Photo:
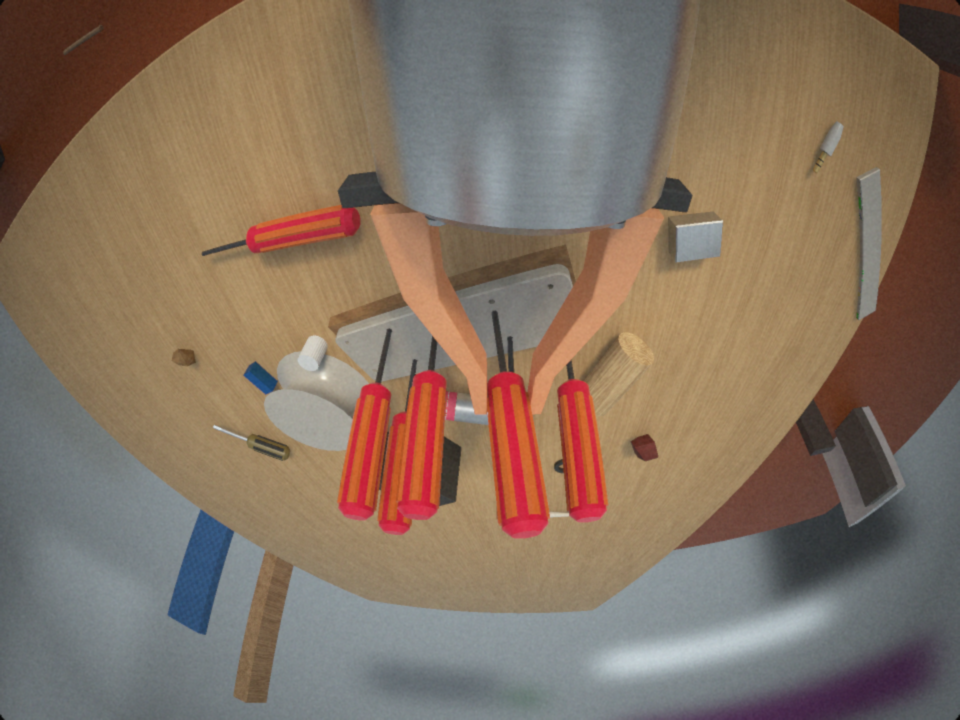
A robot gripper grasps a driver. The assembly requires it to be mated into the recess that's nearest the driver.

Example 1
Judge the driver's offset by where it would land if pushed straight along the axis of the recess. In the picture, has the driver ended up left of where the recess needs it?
No

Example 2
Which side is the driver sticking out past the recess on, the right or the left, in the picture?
right

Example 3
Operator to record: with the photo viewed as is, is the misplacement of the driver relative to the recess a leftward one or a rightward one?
Rightward

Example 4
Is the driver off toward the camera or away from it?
away

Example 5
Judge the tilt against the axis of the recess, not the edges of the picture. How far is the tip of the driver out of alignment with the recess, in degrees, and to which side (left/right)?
5 degrees, left

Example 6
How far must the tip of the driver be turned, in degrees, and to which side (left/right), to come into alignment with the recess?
5 degrees, right

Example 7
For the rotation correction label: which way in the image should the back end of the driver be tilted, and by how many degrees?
Left, 5°

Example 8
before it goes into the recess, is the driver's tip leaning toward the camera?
no
